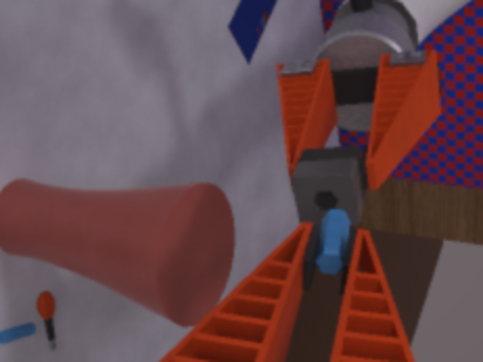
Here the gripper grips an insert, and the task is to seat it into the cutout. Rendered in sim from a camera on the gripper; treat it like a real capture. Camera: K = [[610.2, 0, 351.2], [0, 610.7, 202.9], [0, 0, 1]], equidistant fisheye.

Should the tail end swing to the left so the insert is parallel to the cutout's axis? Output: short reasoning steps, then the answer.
Tip at (336, 219)
20 mm back along its center line: (332, 251)
If it were straight, that would be at (327, 257)
The difference has a component of 3.6 px to the right
At about 3.53 px/mm, that's 3.6 / 3.53 = 1.0 mm
Its tail end leans asin(1.0 / 20) = 3° that way, so its tip points to the left
Answer: Yes
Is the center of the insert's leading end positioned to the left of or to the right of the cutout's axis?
Right
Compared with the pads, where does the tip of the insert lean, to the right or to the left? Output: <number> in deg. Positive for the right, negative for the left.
-4
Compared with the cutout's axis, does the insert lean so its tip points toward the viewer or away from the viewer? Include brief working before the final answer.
If it were straight, the insert would be seen about 34° from end-on
It's seen about 28° from end-on
Its tail end leans 34 - 28 = 6° toward the viewer, so its tip points away from the viewer
Answer: Away
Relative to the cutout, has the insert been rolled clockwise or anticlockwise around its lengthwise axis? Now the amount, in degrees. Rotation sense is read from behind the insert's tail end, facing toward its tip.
12° clockwise
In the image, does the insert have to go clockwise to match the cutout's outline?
No.
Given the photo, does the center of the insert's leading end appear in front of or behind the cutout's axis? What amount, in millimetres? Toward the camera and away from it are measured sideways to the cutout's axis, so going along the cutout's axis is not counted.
10.6 mm in front
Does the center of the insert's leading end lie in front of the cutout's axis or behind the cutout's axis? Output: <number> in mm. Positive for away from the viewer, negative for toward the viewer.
-10.6
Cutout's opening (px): (325, 201)
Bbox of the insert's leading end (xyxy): [325, 209, 347, 228]
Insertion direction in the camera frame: [0.11, -0.52, 0.85]
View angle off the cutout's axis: 32°
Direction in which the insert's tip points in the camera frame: [0.04, -0.44, 0.90]
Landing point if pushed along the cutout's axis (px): (346, 180)
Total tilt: 7°
